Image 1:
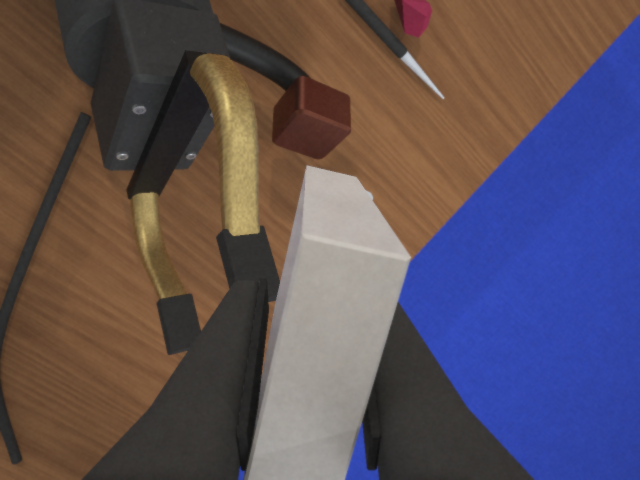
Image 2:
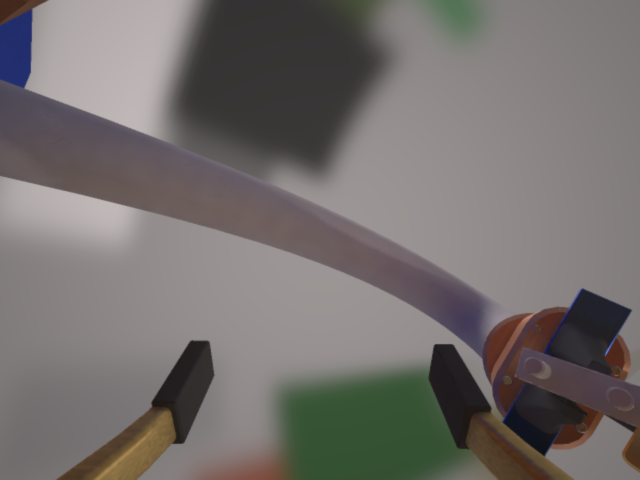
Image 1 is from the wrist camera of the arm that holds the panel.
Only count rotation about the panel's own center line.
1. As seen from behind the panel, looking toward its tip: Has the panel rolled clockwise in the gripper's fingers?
Yes

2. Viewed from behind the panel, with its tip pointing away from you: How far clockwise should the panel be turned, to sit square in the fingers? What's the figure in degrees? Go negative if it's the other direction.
-13
